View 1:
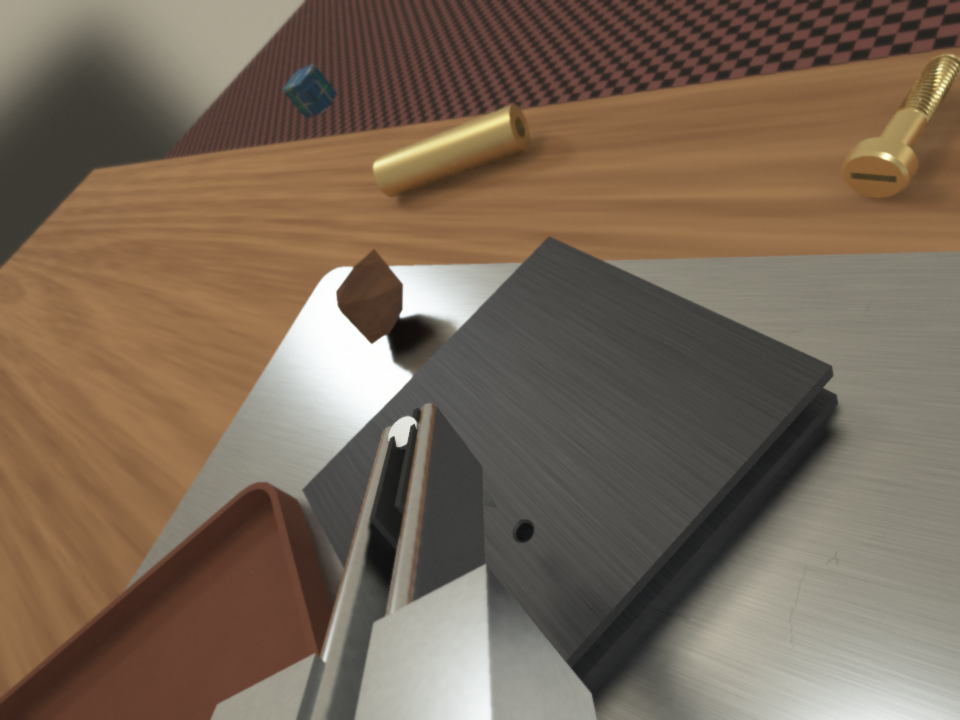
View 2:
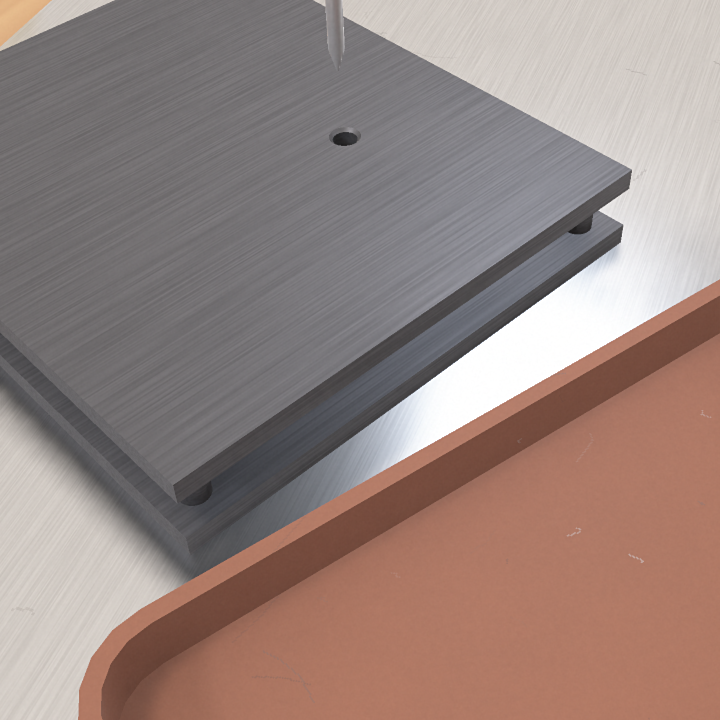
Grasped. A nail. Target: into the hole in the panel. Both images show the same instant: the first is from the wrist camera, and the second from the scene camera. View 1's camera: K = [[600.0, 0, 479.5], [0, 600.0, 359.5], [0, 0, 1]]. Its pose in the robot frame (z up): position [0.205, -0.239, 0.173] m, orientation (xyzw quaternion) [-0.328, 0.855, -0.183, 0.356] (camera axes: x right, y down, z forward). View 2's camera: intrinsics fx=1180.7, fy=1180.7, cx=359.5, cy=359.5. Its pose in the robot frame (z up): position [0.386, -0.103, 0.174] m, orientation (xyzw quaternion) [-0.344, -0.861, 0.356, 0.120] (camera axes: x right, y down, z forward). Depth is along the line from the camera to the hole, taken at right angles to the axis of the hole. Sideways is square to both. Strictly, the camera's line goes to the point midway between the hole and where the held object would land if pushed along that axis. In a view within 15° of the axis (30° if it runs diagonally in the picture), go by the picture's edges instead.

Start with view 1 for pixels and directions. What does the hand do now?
It's lined up and straight, so guide it straight in.
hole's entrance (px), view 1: (523, 531)
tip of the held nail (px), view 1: (495, 506)
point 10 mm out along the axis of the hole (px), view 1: (502, 514)
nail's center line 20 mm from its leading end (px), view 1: (444, 465)
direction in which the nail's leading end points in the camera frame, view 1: [0.49, 0.55, 0.68]
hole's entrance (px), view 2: (344, 136)
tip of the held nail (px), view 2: (337, 70)
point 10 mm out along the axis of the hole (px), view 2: (342, 84)
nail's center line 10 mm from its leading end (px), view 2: (334, 13)
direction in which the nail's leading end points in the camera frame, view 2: [0.04, 0.70, 0.72]
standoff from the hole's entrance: 12.8 mm
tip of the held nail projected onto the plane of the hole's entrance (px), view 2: (341, 136)
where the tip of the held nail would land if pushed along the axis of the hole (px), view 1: (522, 528)

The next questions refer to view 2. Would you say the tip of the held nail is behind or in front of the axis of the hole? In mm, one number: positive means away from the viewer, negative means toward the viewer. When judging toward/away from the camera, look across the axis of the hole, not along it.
-0.1
